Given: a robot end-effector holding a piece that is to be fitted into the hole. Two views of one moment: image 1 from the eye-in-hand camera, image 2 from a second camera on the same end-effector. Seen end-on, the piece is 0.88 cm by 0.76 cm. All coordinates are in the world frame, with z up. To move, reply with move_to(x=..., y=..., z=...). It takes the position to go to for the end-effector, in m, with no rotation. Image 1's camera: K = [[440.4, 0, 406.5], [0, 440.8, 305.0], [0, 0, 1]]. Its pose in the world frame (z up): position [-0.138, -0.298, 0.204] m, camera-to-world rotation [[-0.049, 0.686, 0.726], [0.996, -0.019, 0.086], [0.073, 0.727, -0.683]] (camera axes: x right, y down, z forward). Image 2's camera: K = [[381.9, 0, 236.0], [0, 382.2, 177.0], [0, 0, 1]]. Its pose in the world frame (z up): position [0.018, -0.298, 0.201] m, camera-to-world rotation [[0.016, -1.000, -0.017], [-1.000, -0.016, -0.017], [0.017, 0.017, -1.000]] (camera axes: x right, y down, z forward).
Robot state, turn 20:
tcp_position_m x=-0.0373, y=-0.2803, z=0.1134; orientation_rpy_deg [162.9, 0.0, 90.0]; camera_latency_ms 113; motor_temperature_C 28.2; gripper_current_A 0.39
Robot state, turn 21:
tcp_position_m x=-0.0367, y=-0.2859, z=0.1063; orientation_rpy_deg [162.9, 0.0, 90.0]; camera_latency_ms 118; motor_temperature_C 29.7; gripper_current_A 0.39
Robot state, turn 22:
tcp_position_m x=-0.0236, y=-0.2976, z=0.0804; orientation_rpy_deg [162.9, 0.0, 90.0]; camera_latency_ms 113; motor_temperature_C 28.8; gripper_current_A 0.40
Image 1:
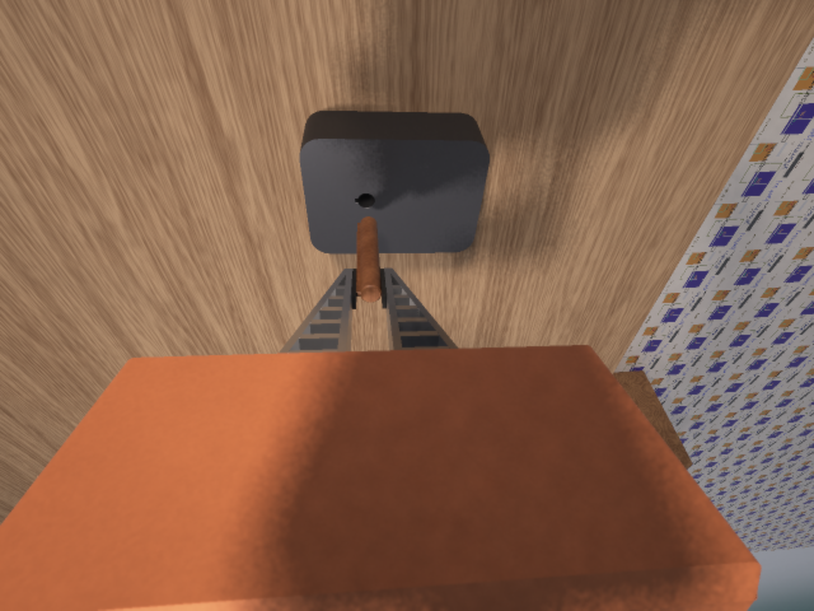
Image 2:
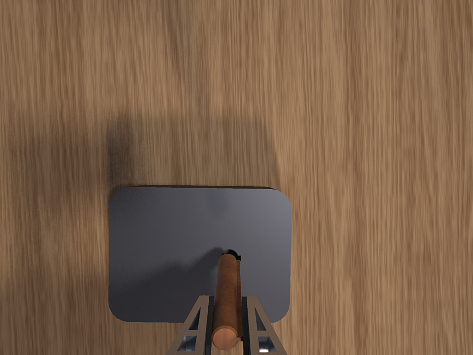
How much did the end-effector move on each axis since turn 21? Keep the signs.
x=0.0131, y=-0.0117, z=-0.0259
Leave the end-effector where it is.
move_to(x=-0.0236, y=-0.2976, z=0.0804)
